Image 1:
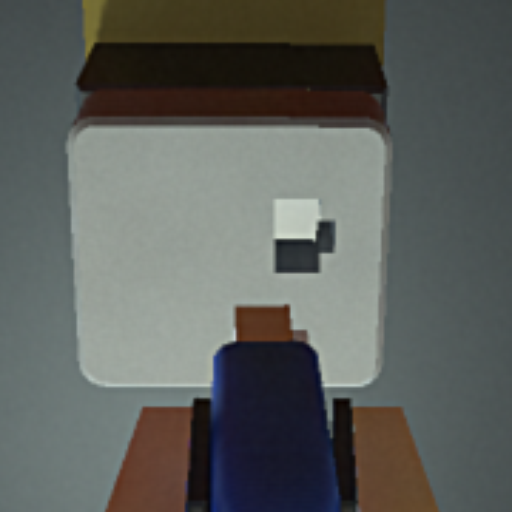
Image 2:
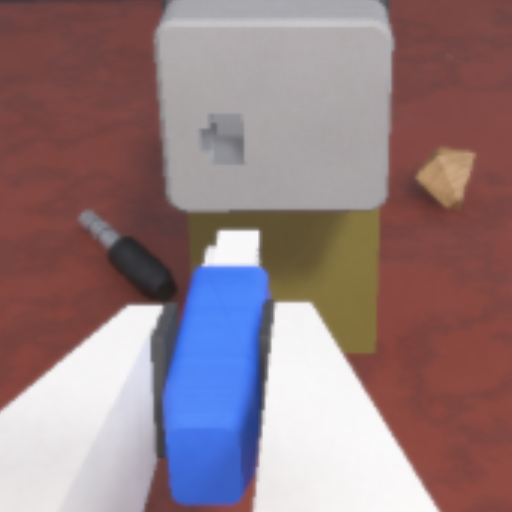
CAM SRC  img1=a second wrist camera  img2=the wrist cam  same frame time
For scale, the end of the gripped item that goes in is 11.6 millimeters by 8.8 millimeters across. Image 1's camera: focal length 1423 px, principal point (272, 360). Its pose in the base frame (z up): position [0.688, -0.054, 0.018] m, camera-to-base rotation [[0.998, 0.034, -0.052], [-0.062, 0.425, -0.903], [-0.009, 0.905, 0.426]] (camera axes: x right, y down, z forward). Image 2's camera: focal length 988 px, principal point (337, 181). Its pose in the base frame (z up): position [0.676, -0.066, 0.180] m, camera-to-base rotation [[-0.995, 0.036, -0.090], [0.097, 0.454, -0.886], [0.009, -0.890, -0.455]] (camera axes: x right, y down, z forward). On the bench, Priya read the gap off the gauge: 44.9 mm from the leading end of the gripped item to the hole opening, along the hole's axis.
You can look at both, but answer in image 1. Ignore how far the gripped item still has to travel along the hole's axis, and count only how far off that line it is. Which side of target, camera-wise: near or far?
Near.
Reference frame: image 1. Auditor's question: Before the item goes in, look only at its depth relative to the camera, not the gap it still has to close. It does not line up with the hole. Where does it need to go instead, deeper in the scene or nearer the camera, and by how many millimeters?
Deeper in the scene, 2.3 mm
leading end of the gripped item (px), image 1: (262, 347)
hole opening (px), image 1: (297, 236)
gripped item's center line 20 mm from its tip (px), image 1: (267, 425)
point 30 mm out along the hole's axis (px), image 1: (303, 315)
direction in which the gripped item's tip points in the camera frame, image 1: [-0.04, -0.43, 0.90]
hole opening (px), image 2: (227, 139)
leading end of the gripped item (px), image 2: (240, 258)
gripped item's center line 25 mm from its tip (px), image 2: (226, 344)
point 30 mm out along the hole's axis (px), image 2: (215, 207)
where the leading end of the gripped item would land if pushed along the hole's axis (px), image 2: (253, 148)
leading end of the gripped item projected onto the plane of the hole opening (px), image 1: (261, 223)
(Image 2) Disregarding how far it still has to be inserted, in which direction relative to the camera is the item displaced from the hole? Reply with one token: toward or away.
away
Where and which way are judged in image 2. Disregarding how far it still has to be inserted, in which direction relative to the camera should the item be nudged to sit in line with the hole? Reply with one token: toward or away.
toward
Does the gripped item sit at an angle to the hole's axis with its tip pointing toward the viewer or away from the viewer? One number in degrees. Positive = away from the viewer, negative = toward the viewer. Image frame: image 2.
0
